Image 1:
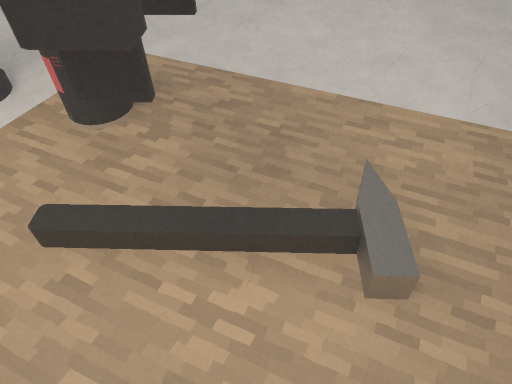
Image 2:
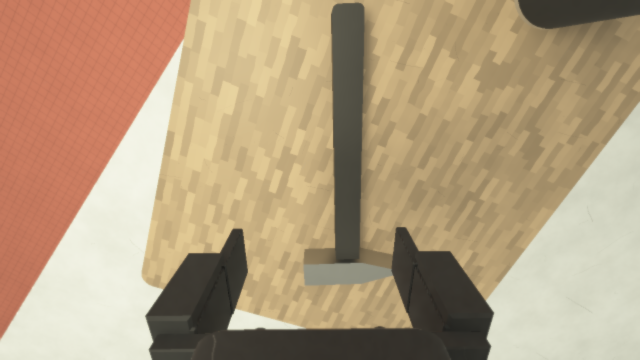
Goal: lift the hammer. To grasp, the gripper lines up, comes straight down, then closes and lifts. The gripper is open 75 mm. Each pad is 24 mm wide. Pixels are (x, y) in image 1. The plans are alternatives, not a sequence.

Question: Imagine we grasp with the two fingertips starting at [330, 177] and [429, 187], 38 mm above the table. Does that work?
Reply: No

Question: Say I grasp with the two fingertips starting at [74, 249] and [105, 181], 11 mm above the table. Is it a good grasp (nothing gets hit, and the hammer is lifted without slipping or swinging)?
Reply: No
